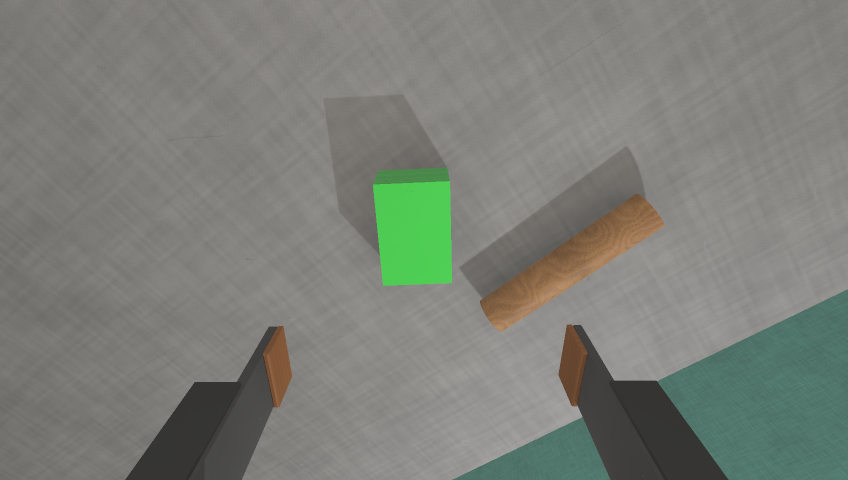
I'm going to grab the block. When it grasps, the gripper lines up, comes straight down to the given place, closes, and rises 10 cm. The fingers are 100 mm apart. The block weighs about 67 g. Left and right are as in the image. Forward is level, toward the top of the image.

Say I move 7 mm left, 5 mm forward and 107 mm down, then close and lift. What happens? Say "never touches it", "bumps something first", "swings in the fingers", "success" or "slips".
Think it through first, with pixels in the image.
Open fingertips: (330, 226) and (496, 225)
Their height above the table: 11 mm
Way in: clear.
The fingers overlap it by 19 mm from their tips.
Width at the pads: 40 mm
Once gripped, the pads press on it head-on.
Weight: about 67 g
Center of mass: (415, 226), 1 mm horizontally from the middle of where it's gripped
The pads can hold that.
Answer: success
